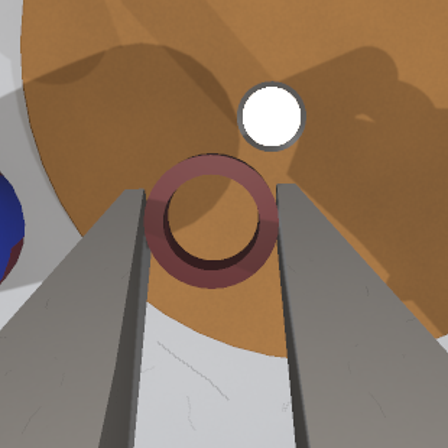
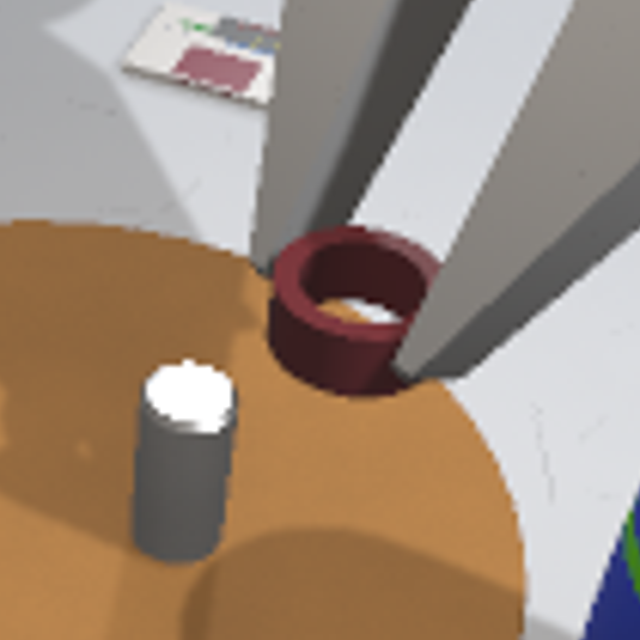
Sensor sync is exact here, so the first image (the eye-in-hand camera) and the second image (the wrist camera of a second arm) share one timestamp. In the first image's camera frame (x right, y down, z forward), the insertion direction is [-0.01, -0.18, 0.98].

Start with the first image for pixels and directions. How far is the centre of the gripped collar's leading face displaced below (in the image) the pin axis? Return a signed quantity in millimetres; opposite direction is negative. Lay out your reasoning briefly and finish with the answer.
Leading end at [213, 216], pin at [271, 116]
Gap along the axis ≈ 7.1 mm
Pushed straight on, it lands at [215, 211]
Its miss has a component of 94.6 px down in the image
Scale that way ≈ 5.58 px/mm
Offset = 94.6 / 5.58 = 17.0 mm
Final answer: 17.0
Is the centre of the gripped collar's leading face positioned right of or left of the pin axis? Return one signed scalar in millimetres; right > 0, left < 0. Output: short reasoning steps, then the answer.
Leading end at [213, 216], pin at [271, 116]
Gap along the axis ≈ 7.1 mm
Pushed straight on, it lands at [215, 211]
Its miss has a component of 56.9 px left
Scale that way ≈ 5.54 px/mm
Offset = 56.9 / 5.54 = 10.3 mm
Final answer: -10.3
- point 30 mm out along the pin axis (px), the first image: [277, 114]
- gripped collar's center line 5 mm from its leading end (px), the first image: [212, 219]
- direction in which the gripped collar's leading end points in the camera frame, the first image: [-0.03, -0.17, 0.98]
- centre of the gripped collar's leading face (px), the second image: [353, 341]
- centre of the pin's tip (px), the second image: [190, 391]
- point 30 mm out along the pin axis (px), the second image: [209, 193]
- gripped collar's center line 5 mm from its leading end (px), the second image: [358, 309]
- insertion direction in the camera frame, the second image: [-0.08, 0.67, 0.74]
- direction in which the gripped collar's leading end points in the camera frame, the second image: [-0.07, 0.68, 0.73]
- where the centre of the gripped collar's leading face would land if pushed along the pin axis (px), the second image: [345, 384]
